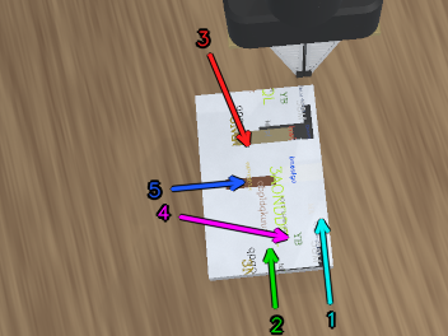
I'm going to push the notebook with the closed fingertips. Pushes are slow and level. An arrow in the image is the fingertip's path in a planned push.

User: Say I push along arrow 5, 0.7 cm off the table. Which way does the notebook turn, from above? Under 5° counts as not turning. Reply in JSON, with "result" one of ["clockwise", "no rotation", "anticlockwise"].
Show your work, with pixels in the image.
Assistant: The push goes from (172, 188) to (241, 182).
In the image, it goes mostly right.
The center of mass is at (262, 180).
The push's line passes through the center of mass.
Pushing right, through the center of mass, slides it with almost no turn.
Answer: {"result": "no rotation"}
